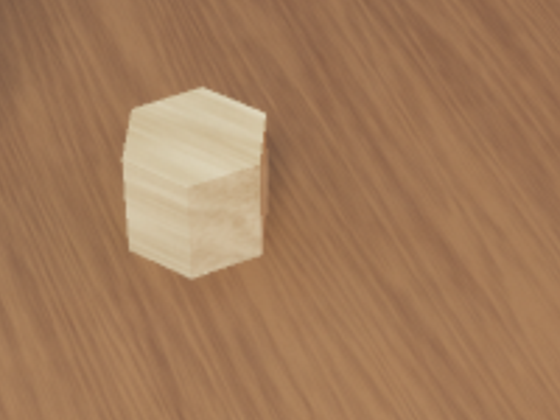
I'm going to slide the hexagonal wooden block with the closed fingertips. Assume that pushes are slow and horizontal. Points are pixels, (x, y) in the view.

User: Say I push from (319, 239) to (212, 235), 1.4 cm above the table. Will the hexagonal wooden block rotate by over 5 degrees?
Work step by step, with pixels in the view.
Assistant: In the view, it goes mostly left.
The center of mass is at (196, 182). Projected to the push's height, it's at (197, 196).
The push's line passes below the center of mass.
Pushing left, below the center of mass, turns it clockwise.
Answer: Yes.
